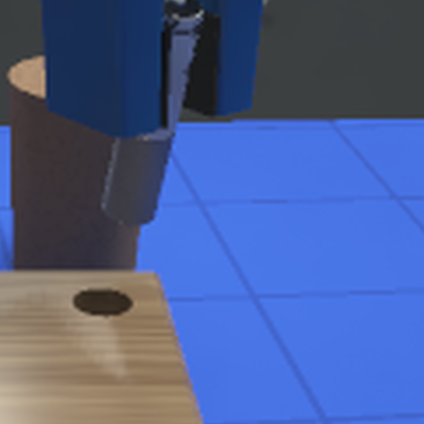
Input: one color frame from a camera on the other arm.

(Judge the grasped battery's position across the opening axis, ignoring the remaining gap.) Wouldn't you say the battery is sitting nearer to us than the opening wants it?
No
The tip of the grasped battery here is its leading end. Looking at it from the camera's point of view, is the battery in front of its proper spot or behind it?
behind
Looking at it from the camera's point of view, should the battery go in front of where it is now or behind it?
front
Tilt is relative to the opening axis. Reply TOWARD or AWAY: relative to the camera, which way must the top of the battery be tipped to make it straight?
AWAY
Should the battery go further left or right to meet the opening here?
left
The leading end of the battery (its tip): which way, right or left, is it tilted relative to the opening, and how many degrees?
Left, 8°
